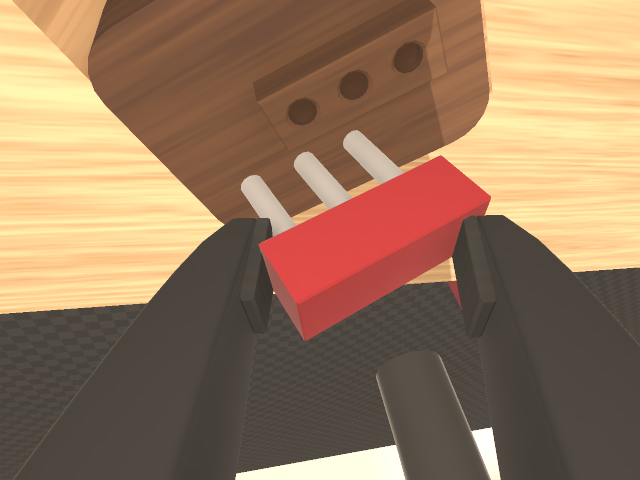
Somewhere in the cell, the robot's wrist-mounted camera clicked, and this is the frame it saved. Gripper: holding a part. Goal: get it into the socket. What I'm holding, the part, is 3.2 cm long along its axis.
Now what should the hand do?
Swing the part's rear end 17.3° left and 7.3° closer to the camera, pivoting on its leading end. Twist it 18.7° counterclockwise, as seen from its rear end. Shift the part 15 mm right and 5 mm closer to the camera. Then push it straight in.

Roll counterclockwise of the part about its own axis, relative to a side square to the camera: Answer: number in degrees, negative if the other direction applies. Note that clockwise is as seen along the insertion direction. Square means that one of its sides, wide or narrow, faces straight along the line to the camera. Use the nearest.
-25.2

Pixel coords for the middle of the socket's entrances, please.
(355, 87)

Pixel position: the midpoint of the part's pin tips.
(303, 161)

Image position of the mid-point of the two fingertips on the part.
(363, 236)

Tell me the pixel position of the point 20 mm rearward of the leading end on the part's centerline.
(357, 223)

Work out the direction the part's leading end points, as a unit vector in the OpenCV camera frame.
[-0.51, -0.67, 0.54]

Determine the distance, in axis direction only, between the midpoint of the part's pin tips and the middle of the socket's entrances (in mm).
9

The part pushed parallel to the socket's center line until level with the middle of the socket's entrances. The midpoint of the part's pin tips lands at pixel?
(296, 137)

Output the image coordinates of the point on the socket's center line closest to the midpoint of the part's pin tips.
(366, 110)
